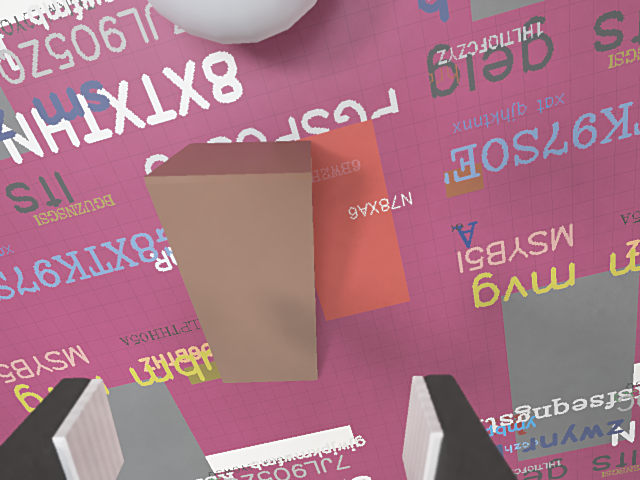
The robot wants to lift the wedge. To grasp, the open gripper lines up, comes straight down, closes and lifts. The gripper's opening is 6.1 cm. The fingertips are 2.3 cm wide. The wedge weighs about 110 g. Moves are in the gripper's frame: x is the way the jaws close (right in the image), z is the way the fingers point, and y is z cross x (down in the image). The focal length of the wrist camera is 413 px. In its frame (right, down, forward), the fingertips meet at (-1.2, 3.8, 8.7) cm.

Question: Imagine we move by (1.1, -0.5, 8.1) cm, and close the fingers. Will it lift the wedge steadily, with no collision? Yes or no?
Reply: No
